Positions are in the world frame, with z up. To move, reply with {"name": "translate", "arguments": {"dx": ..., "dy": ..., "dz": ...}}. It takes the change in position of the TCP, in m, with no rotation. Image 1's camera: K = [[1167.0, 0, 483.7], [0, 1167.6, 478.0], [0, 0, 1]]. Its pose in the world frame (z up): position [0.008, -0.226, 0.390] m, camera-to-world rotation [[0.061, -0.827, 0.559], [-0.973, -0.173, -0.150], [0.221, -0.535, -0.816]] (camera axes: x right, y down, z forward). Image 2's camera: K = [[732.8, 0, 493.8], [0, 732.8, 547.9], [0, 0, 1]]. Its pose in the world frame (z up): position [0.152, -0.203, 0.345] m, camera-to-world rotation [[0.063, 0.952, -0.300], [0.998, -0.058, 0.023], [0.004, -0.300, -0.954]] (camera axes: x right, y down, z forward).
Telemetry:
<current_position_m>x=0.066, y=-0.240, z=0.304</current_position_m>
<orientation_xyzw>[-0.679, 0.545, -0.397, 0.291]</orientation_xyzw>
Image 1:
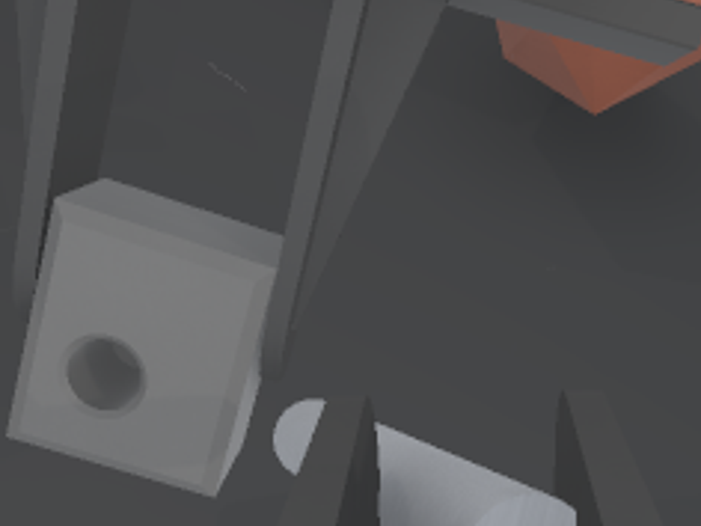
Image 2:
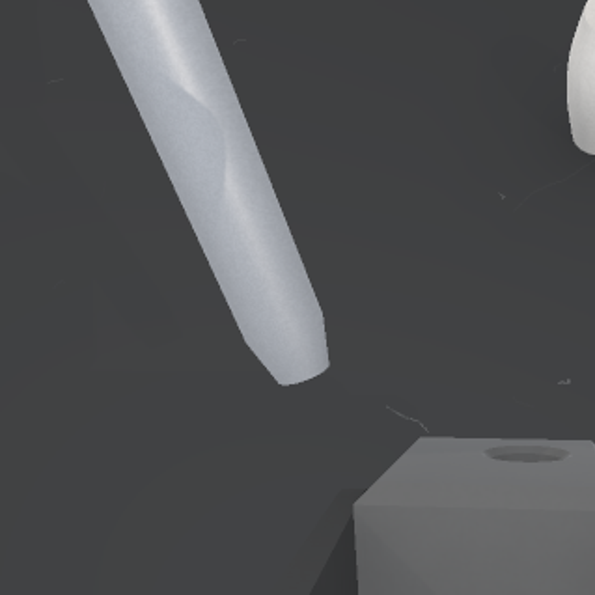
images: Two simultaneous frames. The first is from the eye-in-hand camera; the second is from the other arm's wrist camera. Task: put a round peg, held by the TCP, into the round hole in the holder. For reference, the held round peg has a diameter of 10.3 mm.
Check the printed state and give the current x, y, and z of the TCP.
x=0.066, y=-0.240, z=0.304
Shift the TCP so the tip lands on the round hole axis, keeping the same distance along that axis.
{"name": "translate", "arguments": {"dx": 0.001, "dy": 0.030, "dz": -0.002}}
